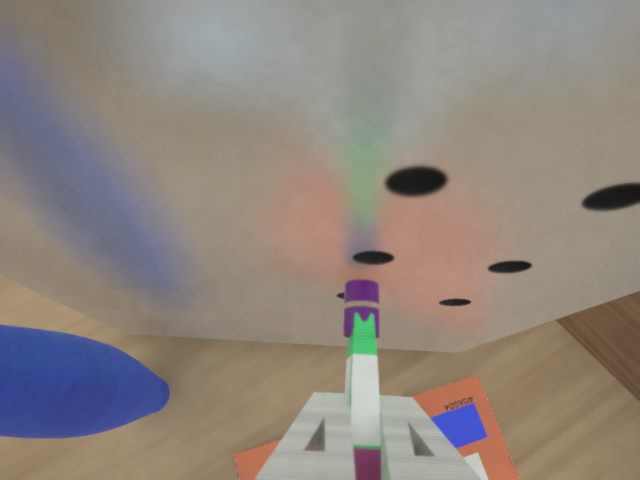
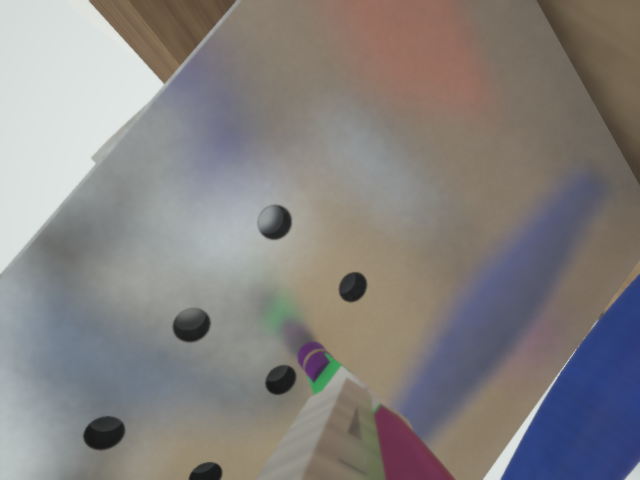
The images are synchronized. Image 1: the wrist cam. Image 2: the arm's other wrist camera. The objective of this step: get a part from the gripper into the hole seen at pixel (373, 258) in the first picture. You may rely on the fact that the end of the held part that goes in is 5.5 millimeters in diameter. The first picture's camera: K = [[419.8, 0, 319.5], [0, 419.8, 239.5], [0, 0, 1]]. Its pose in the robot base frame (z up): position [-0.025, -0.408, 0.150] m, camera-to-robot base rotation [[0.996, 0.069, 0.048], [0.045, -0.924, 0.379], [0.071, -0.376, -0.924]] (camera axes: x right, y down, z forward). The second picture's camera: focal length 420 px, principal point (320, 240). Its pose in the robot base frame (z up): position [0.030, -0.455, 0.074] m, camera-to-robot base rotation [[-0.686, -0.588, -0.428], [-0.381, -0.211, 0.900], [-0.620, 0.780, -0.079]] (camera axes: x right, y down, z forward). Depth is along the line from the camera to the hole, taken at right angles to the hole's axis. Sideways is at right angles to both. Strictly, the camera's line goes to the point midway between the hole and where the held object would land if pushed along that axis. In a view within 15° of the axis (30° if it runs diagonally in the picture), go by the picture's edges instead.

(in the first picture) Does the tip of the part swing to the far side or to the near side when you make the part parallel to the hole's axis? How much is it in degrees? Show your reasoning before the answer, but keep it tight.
If it were straight, the part would be seen about 74° from end-on
It's seen about 74° from end-on
Its tail end leans 74 - 74 = 0°
=> 0°

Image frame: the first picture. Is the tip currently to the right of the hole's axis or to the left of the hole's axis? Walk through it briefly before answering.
Tip at (361, 284), hole at (373, 258)
Gap along the axis ≈ 1.9 mm
Pushed straight in, it lands at (361, 273)
Its miss has a component of 11.4 px left
Scale that way ≈ 6.5 px/mm
Offset = 11.4 / 6.5 = 1.8 mm
=> left

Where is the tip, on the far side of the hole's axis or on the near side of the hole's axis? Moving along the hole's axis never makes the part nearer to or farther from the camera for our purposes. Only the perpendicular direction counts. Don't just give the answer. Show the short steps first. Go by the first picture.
The first picture: tip at (361, 284), hole at (373, 258)
The second picture: tip at (310, 354), hole at (281, 379)
Let g be the gap along the axis, d the offset away from the first picture's camera, and s the offset to the right in the first picture
s ≈ -1.8 mm
In the first picture it looks 4.2 mm out along the axis: 0.94 g + 0.34 d + 0.01 s = 4.2
In the second picture it looks 6.9 mm across the axis (right is positive): 0.84 d - 0.54 s = 6.9
Solving: g = 1.9 mm, d = 7.1 mm
=> far side
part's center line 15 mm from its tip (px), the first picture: (361, 382)
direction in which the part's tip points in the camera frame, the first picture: [0.05, -0.92, 0.38]
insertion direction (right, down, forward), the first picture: [0.05, -0.92, 0.38]
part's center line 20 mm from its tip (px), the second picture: (361, 418)
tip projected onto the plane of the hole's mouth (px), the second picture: (307, 350)
